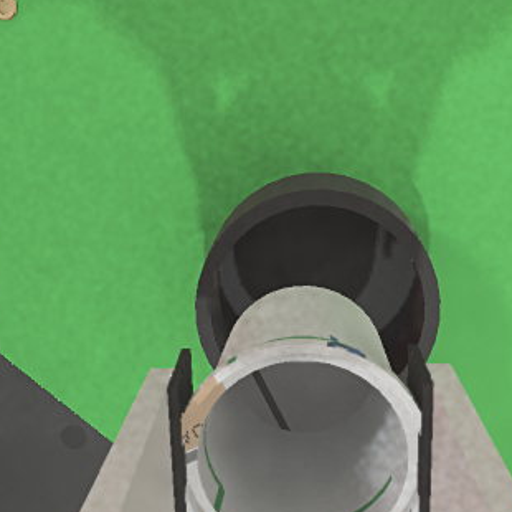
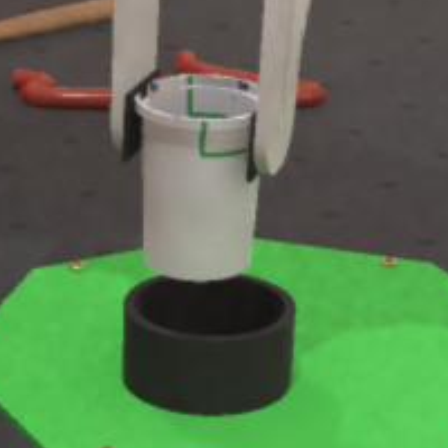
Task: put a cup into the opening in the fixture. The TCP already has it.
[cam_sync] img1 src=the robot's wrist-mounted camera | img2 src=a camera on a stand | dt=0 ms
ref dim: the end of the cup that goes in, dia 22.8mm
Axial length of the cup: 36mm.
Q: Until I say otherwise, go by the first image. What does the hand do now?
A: Move the cup 4.1 mm nearer to the camera. Then push it straight in.
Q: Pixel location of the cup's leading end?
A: (304, 363)
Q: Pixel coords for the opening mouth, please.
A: (317, 312)
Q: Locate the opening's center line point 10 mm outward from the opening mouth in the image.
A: (317, 331)
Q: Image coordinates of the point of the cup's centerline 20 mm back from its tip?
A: (303, 414)
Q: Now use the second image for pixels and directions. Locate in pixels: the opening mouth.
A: (209, 304)
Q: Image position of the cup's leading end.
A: (197, 259)
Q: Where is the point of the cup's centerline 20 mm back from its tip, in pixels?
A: (200, 170)
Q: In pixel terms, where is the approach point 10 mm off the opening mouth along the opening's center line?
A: (211, 261)
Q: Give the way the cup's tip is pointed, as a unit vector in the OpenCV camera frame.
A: [-0.01, 0.86, 0.52]
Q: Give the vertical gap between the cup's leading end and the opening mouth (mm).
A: 11.8
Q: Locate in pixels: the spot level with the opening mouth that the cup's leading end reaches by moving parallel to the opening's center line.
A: (195, 310)
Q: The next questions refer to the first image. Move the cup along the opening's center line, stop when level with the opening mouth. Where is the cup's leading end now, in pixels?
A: (304, 338)
